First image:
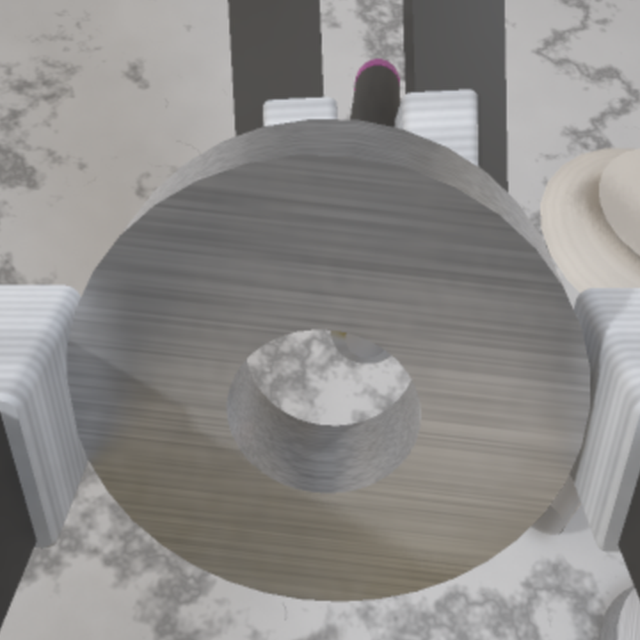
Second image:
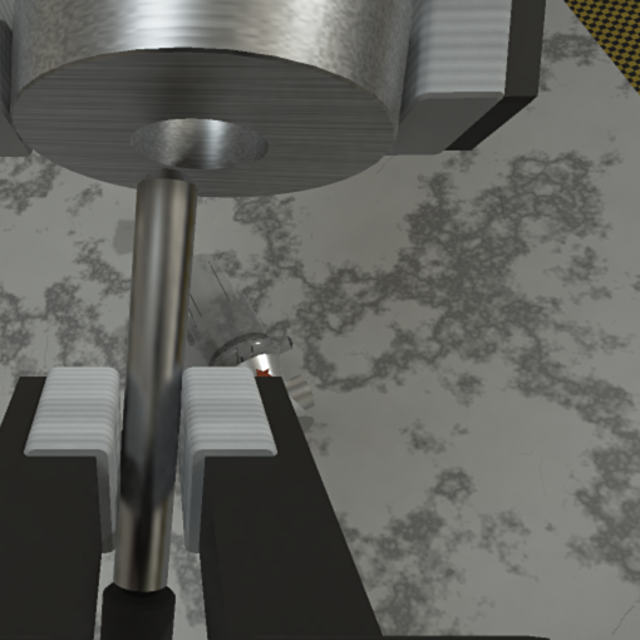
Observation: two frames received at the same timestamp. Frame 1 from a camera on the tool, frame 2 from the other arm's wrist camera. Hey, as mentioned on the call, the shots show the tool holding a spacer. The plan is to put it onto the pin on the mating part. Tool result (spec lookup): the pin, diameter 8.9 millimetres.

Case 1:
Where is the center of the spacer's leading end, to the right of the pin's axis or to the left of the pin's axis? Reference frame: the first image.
Left
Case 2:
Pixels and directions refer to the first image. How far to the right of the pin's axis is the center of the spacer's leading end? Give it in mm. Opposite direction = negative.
-4.0
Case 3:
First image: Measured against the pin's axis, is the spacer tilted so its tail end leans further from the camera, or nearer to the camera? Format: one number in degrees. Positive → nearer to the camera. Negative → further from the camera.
0
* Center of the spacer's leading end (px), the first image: (330, 354)
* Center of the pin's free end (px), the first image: (367, 339)
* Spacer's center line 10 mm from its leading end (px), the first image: (325, 400)
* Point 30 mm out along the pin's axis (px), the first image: (360, 499)
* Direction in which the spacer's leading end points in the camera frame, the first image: [0.07, -0.54, 0.84]
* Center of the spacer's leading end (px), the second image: (198, 147)
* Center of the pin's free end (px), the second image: (168, 174)
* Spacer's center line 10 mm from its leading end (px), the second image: (205, 69)
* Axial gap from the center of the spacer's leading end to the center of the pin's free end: 3.8 mm
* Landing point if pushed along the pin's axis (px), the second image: (196, 175)
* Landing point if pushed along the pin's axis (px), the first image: (332, 338)
